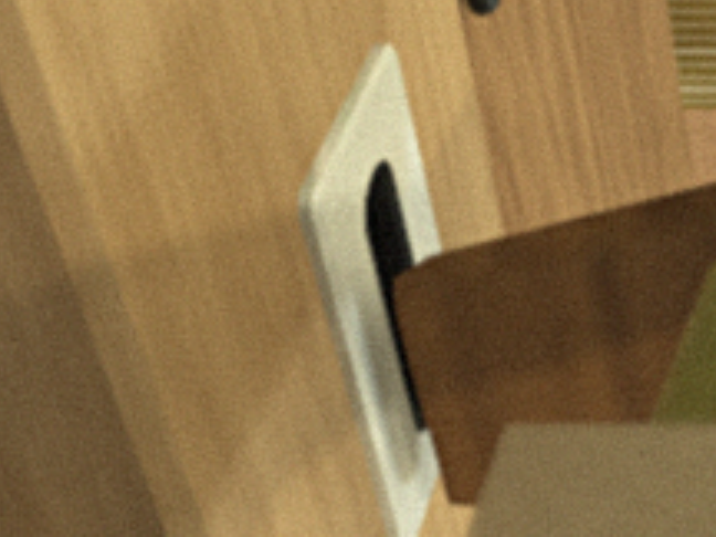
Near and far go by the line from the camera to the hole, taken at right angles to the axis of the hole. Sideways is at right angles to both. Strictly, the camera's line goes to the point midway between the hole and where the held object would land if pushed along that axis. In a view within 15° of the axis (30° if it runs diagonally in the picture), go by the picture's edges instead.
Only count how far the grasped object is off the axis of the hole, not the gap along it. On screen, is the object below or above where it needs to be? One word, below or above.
below

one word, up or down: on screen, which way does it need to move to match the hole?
up

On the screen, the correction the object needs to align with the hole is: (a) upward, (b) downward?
(a) upward

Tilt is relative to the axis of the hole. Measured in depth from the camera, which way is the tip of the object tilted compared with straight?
Toward the camera

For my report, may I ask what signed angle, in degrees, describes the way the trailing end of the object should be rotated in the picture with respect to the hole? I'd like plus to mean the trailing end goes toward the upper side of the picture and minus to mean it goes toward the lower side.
-15°
